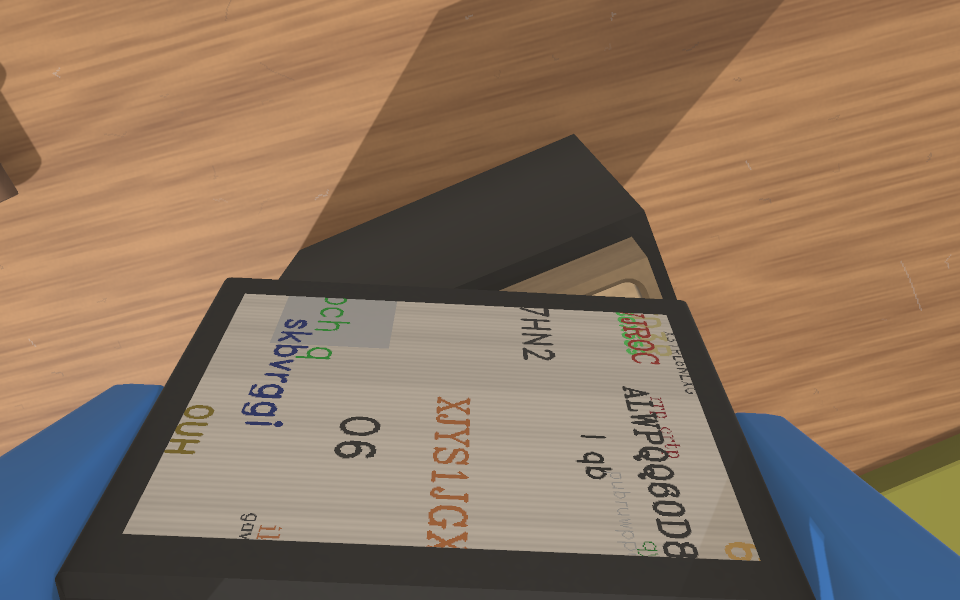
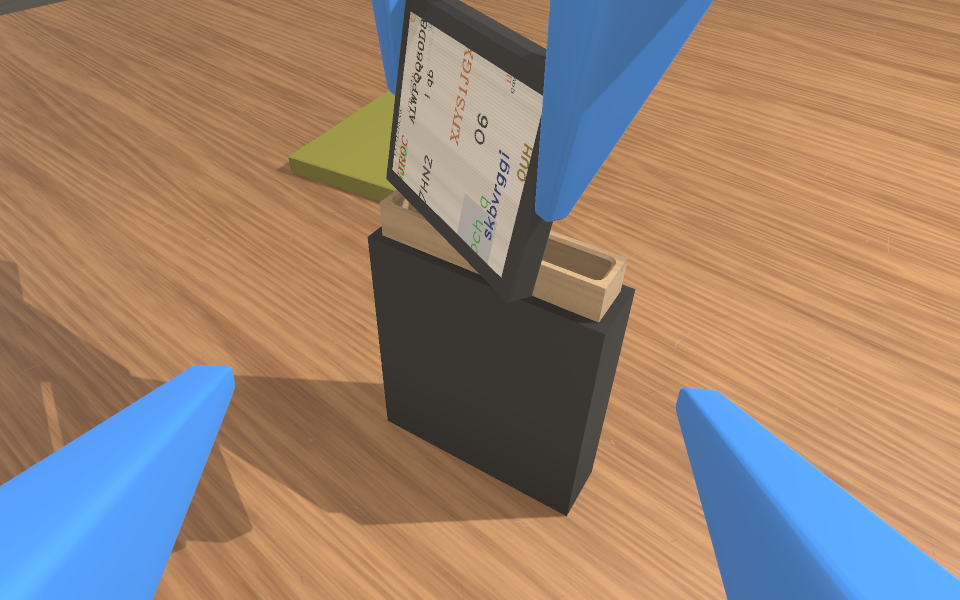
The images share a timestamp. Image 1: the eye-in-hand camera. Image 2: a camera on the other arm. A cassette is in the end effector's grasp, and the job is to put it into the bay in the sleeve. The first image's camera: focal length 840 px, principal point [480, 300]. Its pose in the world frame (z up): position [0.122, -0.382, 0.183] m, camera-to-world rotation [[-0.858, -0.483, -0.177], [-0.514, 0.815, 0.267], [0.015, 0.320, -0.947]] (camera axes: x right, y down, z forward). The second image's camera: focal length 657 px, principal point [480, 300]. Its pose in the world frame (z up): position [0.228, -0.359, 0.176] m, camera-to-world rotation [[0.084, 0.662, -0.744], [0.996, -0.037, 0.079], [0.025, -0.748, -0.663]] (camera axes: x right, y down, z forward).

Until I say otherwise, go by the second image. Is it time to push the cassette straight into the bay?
Not yet. Swing the cassette's tail end 9° left and 5° to the near side, pivoting on its leading end. Turn it 26° counterclockwise, as seen from its tail end. Move the cassette 10.9 mm right and 5.0 mm to the far side. Then slide it straight in.
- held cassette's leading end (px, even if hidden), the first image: [456, 309]
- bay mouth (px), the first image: [438, 392]
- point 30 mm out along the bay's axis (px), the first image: [428, 529]
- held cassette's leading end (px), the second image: [451, 235]
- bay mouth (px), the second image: [497, 229]
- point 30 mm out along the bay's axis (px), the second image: [504, 110]
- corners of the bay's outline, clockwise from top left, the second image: [391, 201], [411, 186], [615, 259], [600, 279]
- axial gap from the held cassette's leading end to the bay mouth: 1.5 mm
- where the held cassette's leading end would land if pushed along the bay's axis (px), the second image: [451, 240]
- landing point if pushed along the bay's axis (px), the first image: [456, 305]
